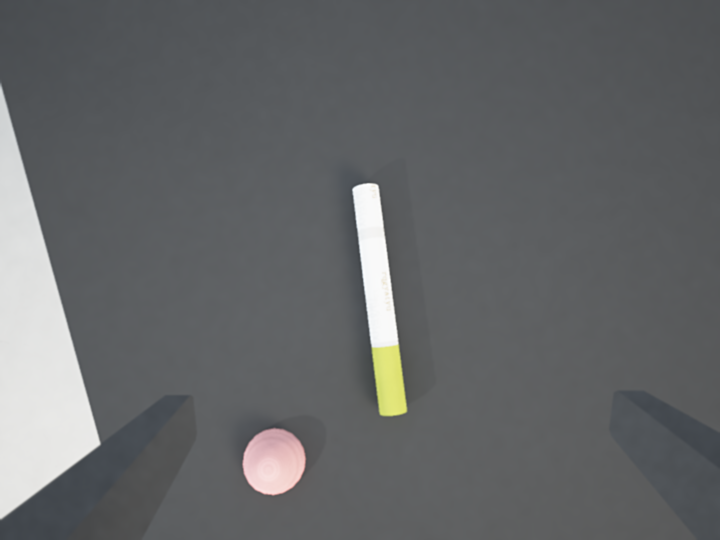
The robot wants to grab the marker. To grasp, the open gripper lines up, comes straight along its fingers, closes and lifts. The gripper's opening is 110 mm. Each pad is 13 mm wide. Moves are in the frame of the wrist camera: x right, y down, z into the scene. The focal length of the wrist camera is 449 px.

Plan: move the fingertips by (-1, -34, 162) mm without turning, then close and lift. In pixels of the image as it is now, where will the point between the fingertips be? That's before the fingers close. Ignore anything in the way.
(376, 275)

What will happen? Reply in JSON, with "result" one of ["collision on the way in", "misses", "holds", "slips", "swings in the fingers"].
{"result": "holds"}
